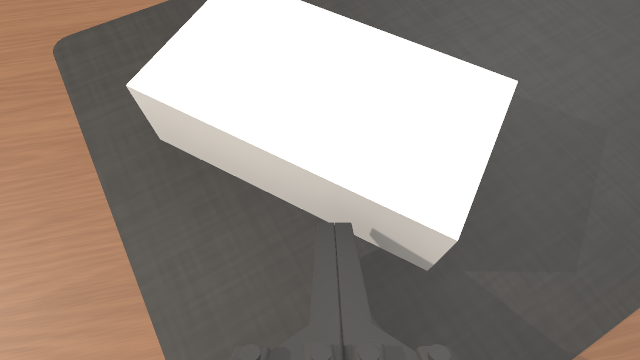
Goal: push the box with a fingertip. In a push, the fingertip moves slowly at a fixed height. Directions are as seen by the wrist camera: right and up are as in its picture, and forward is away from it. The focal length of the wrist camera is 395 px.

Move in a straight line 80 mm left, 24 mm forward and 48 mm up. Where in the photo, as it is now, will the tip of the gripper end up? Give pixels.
(136, 119)

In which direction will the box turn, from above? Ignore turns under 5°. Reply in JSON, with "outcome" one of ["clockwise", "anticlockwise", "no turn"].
{"outcome": "no turn"}
